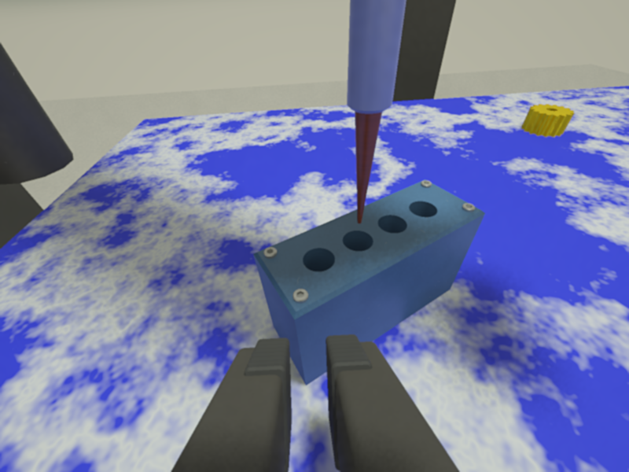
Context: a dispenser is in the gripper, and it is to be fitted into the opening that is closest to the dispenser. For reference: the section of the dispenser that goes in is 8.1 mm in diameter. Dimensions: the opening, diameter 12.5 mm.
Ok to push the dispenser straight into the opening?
Yes. It's lined up and straight, so slide it straight in.
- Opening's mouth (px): (357, 240)
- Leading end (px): (359, 222)

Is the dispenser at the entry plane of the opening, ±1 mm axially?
No
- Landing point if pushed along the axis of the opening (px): (357, 240)
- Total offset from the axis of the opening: 0.0 mm
